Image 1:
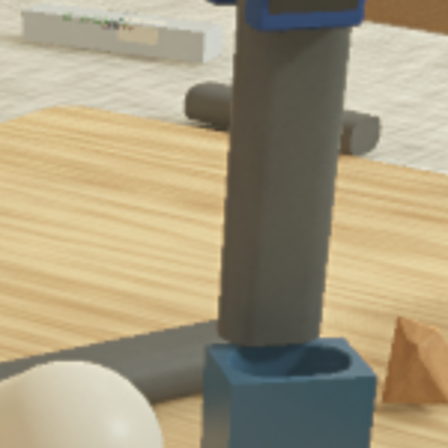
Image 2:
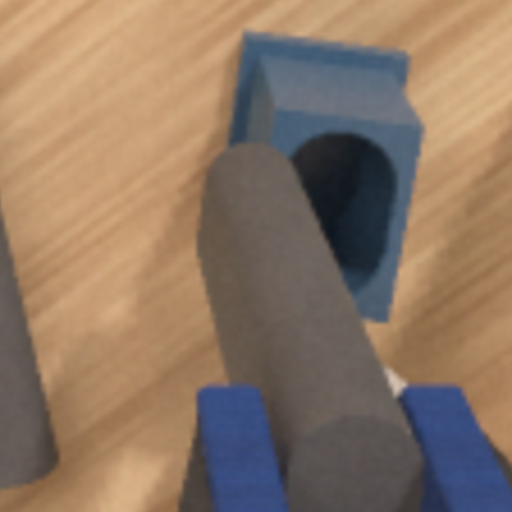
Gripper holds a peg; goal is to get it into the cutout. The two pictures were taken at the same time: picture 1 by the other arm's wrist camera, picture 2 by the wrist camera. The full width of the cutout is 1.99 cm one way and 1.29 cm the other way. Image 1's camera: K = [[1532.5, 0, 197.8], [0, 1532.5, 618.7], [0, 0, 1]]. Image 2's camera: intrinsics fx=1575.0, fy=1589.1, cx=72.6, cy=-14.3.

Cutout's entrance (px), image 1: [290, 359]
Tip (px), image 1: [268, 331]
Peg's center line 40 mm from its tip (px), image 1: [289, 83]
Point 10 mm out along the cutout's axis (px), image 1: [294, 299]
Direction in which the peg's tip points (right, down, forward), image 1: [-0.05, 0.82, 0.56]
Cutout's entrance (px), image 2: [332, 217]
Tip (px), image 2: [246, 215]
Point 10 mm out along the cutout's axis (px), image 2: [345, 252]
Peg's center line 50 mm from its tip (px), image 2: [324, 447]
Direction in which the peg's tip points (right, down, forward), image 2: [-0.02, -0.24, 0.97]
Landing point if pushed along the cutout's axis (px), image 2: [245, 212]
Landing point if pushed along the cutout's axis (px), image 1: [268, 337]
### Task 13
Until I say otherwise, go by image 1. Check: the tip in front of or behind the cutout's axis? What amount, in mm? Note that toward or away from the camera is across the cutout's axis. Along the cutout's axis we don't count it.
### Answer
Behind, 9.2 mm
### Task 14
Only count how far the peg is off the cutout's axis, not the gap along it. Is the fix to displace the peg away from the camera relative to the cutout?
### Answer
No
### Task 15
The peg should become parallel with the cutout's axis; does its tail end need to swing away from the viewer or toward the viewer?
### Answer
Away
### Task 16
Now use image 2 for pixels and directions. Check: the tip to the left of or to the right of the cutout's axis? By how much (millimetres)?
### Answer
Left, 9.4 mm
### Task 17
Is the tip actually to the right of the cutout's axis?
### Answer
No
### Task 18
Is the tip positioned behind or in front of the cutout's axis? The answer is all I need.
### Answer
In front
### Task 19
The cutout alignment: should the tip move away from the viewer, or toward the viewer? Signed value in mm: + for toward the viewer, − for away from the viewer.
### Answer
-3.4
